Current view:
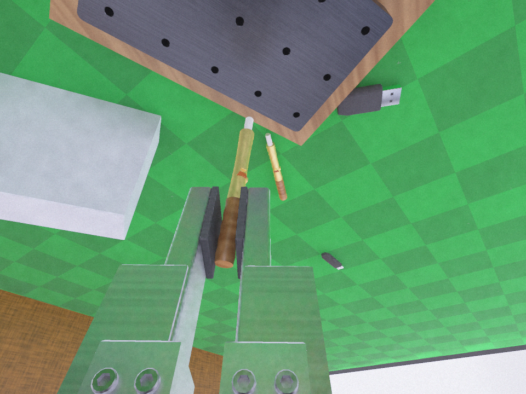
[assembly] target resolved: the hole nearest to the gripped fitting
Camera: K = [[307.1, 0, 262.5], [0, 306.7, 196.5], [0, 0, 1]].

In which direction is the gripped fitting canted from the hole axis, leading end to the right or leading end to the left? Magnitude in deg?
Right, 5 degrees

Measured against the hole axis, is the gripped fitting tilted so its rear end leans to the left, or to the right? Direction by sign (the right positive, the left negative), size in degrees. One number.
-5

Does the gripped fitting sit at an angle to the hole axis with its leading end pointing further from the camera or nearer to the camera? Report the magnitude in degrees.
Nearer, 6 degrees

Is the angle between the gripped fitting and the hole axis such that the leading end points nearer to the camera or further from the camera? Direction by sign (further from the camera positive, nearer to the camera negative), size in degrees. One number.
-6

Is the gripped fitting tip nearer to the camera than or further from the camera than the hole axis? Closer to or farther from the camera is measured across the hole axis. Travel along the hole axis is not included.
Nearer

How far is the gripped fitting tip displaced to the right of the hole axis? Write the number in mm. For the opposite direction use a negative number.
-4

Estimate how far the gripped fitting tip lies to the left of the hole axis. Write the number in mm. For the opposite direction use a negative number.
4

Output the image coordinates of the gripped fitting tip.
[249, 119]

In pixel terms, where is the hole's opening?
[258, 94]

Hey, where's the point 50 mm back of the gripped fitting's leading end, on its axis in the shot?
[234, 206]

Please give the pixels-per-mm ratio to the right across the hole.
1.8

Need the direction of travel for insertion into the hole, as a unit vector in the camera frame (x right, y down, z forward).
[0.01, -0.76, 0.65]

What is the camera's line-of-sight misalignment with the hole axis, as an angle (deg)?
31 degrees

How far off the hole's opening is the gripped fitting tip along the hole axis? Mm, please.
29 mm

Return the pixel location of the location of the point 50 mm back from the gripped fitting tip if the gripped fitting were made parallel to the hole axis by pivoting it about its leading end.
[244, 199]

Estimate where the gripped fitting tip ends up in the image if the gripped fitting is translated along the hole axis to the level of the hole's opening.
[251, 87]

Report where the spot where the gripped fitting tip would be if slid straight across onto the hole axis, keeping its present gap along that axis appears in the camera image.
[257, 126]
